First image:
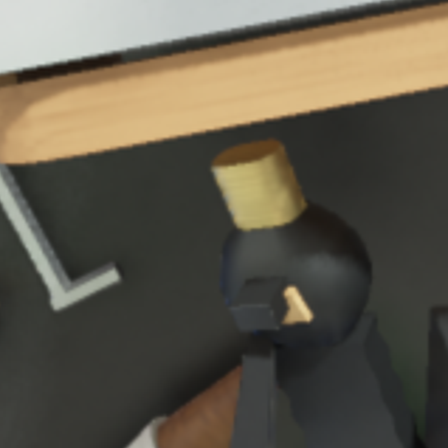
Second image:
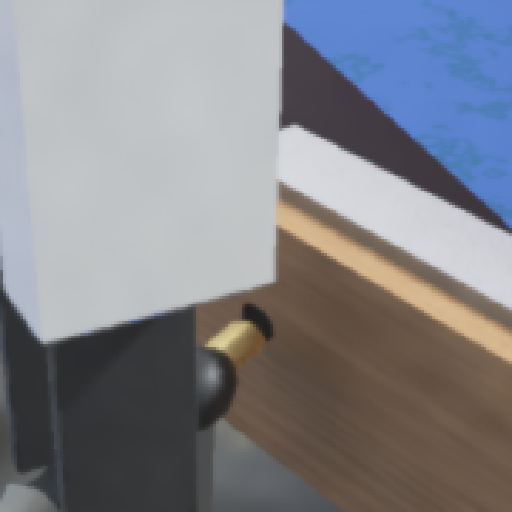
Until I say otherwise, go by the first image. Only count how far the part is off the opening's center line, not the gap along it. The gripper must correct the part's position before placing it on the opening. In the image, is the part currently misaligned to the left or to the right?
To the right
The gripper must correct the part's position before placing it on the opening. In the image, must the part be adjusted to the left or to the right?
To the left
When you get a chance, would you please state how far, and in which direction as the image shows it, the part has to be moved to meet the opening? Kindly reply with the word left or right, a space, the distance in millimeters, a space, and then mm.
left 3.5 mm
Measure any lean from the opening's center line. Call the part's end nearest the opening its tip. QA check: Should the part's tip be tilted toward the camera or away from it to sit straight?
The tip should be tilted 12° away from the camera.
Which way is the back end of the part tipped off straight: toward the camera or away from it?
The back end is tipped away from the camera.
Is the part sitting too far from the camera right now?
No
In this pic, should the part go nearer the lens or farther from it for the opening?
Farther
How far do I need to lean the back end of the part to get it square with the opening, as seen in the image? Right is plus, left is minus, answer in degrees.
-11°
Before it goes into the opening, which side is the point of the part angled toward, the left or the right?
It's angled toward the left.
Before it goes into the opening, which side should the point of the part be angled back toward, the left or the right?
It should be angled back toward the right.
